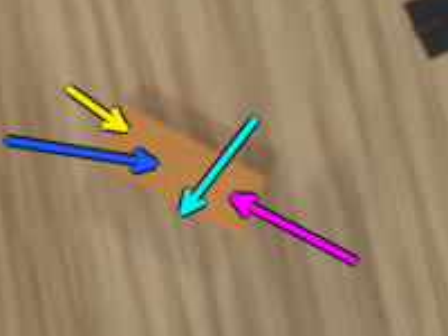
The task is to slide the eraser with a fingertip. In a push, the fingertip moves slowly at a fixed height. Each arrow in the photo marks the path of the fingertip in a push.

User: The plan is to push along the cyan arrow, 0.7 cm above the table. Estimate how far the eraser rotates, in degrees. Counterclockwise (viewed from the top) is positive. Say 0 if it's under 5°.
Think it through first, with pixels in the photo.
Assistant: The push goes from (254, 120) to (183, 211).
In the photo, it goes mostly down.
The center of mass is at (180, 169).
The push's line passes right of the center of mass.
Pushing down, right of the center of mass, turns it clockwise.
Answer: -52
